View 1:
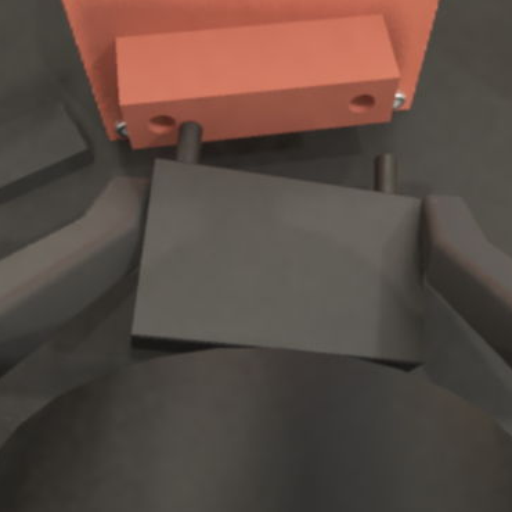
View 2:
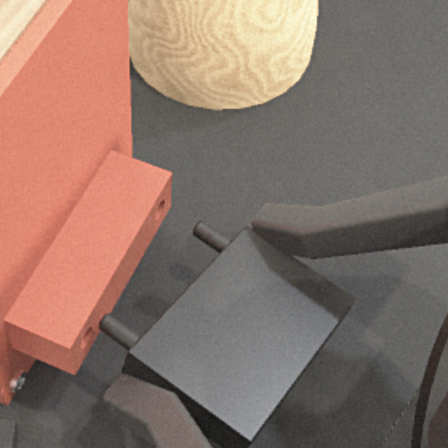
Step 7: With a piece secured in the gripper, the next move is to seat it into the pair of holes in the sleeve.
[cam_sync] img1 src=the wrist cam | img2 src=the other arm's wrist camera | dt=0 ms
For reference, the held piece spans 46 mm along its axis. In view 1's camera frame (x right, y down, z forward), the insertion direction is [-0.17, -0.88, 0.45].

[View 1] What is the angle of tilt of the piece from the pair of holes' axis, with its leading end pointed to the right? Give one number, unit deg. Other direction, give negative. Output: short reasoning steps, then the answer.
Leading end at (291, 141)
30 mm back along its center line: (284, 277)
If it were straight, that would be at (316, 269)
The difference has a component of 33.0 px to the left
At about 5.22 px/mm, that's 33.0 / 5.22 = 6.3 mm
Its tail end leans asin(6.3 / 30) = 12° that way, so its leading end points to the right
So: 12

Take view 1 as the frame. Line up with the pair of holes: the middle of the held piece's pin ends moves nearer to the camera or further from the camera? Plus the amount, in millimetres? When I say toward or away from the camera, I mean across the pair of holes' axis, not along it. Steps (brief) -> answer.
View 1: leading end at (291, 141), pair of holes at (264, 113)
View 2: leading end at (152, 270), pair of holes at (124, 271)
Let g be the gap along the axis, d the offset away from view 1's camera, and s the offset to the right in view 1
s ≈ 4.6 mm
In view 1 it looks 6.6 mm out along the axis: 0.79 g + 0.62 d - 0.01 s = 6.6
In view 2 it looks 6.4 mm out along the axis: 0.97 g + 0.24 d + 0.1 s = 6.4
Solving: g = 5.1 mm, d = 4.3 mm
So: nearer, 4.3 mm

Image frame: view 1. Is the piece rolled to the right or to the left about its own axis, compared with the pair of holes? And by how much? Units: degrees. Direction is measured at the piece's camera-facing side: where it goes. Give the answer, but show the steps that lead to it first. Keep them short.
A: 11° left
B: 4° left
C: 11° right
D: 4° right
Across its leading end, its midline runs from (179, 123) to (395, 158)
Matched to the pair of holes, that would run from (180, 134) to (401, 148)
So it's rolled about 11° to the right
So: C

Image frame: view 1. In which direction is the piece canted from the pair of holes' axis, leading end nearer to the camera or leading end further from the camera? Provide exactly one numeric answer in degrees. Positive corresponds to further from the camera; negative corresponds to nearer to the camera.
-5

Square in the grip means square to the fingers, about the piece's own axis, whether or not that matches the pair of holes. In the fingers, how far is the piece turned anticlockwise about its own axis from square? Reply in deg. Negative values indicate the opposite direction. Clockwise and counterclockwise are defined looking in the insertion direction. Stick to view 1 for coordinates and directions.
-11

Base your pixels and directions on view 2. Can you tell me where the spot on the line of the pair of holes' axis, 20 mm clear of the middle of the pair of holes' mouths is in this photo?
(198, 300)

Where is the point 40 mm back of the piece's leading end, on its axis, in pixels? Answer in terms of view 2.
(282, 362)

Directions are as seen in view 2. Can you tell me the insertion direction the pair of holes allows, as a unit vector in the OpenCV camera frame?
[-0.90, -0.37, 0.21]

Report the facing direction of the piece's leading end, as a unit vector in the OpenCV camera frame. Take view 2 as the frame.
[-0.80, -0.57, 0.20]

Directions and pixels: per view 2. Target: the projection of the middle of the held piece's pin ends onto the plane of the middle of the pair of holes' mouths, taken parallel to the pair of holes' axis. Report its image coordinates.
(133, 263)

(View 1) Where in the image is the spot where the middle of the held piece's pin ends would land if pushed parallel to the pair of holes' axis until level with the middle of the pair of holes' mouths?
(287, 121)
